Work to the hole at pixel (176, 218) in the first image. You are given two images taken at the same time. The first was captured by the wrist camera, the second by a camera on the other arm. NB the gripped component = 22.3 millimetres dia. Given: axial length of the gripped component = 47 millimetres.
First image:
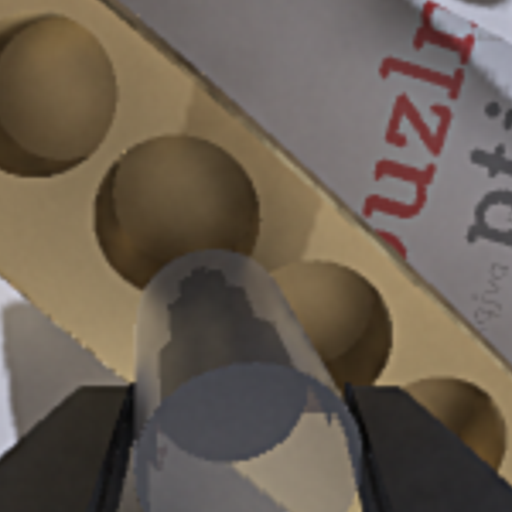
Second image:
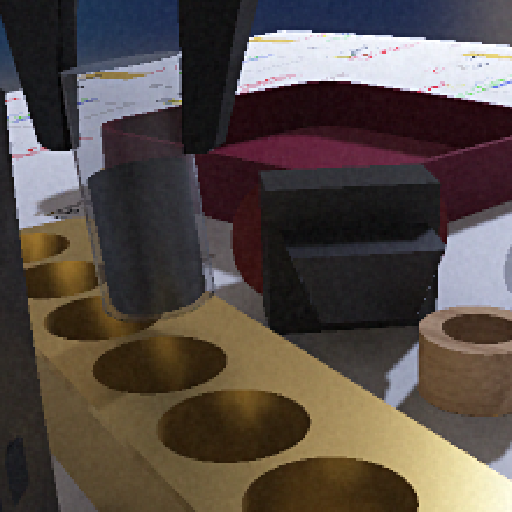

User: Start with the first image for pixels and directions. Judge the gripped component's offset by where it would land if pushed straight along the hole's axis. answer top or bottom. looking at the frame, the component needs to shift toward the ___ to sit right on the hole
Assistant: top
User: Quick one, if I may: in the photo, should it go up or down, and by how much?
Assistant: Up, 14.3 mm
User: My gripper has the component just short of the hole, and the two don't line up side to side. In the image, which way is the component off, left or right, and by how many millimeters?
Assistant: Right, 5.4 mm
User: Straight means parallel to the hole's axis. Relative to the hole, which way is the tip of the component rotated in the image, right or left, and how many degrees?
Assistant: Left, 6 degrees
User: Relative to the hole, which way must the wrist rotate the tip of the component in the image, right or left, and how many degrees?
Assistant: Right, 6 degrees
